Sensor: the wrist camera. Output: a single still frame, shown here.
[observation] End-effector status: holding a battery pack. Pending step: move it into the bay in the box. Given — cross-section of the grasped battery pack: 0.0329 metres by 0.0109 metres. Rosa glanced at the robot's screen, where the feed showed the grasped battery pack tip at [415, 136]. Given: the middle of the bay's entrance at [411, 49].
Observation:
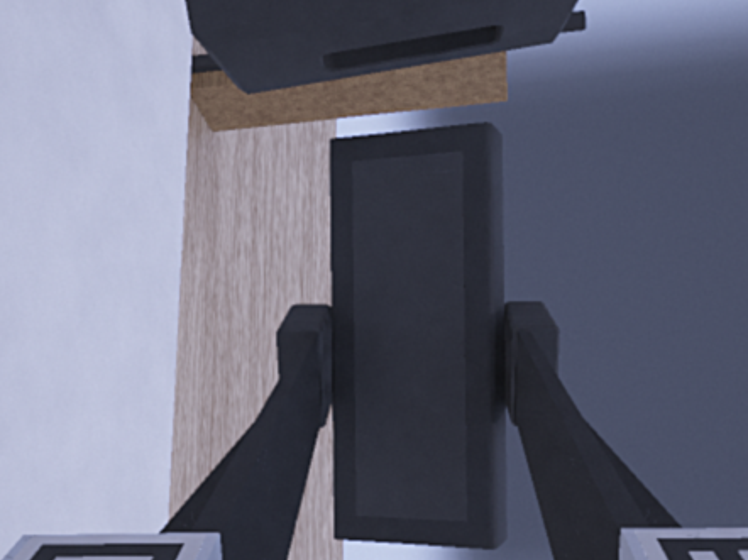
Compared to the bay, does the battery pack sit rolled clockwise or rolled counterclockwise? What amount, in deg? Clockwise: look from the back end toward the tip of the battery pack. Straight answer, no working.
18° counterclockwise

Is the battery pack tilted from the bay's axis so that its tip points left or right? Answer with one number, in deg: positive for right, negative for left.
+8

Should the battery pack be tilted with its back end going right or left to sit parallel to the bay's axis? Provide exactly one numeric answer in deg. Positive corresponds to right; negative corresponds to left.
+8

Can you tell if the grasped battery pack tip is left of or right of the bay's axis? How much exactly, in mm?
2.1 mm left

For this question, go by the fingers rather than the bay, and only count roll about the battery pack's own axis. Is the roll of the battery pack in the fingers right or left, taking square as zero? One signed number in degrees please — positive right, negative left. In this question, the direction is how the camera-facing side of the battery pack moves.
-18

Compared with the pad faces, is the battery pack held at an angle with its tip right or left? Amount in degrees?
0°

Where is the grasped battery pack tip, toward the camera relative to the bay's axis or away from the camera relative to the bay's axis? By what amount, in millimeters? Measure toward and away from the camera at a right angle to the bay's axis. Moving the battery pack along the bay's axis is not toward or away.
0.8 mm toward

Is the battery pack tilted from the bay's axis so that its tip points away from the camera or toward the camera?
away

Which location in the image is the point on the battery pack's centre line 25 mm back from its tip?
[416, 265]

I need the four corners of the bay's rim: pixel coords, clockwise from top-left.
[320, 55], [503, 24], [496, 43], [326, 72]

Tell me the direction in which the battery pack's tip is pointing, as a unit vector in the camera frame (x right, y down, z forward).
[-0.01, -1.00, 0.00]

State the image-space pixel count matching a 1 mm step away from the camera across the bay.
1.4

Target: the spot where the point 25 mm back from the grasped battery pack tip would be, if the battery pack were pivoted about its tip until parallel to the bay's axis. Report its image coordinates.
[435, 264]

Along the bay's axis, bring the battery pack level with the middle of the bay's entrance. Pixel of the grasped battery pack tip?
[401, 50]
